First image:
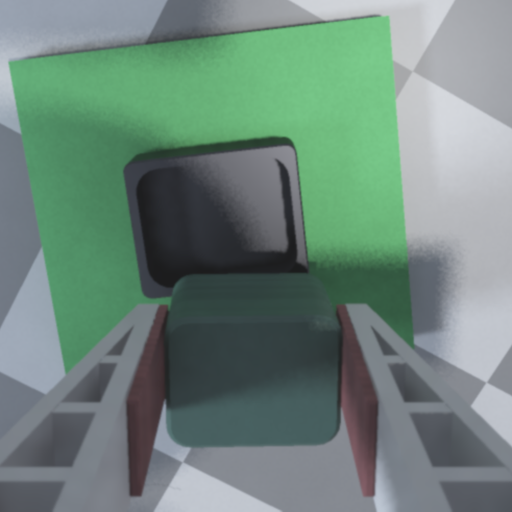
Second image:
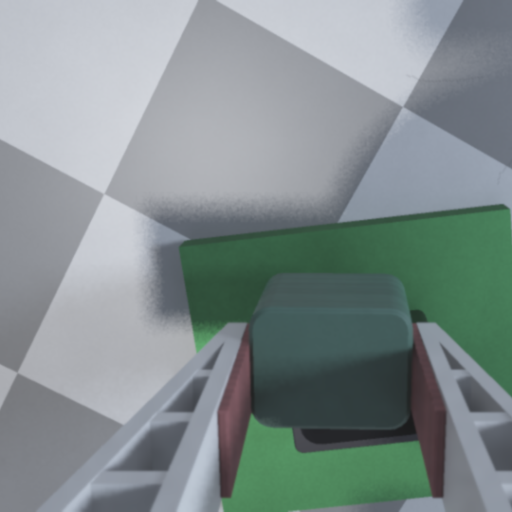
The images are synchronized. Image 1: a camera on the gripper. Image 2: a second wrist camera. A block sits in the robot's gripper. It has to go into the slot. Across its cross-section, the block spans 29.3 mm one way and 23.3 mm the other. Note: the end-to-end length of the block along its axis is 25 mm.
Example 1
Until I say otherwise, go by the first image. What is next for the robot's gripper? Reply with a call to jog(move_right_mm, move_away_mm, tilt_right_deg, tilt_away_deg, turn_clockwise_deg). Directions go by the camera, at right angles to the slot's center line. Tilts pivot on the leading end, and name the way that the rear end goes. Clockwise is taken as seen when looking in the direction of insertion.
jog(-7.9, -18.6, -2, 0, -7)
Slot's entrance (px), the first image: x=217, y=223
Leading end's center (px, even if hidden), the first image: x=249, y=329
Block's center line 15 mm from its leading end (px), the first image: x=251, y=359
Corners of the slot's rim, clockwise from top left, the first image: x=132, y=171, x=287, y=153, x=300, y=273, x=150, y=290
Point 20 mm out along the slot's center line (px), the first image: x=212, y=248
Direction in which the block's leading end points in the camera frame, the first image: [-0.04, -0.23, 0.97]
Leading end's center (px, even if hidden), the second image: x=334, y=325
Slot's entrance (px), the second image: x=361, y=391
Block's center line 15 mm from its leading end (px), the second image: x=332, y=350
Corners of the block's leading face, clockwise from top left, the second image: x=269, y=275, x=400, y=276, x=398, y=373, x=271, y=372
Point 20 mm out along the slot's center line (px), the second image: x=365, y=431
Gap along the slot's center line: 9 mm
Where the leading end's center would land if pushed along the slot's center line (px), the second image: x=334, y=311
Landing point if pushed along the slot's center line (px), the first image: x=249, y=314
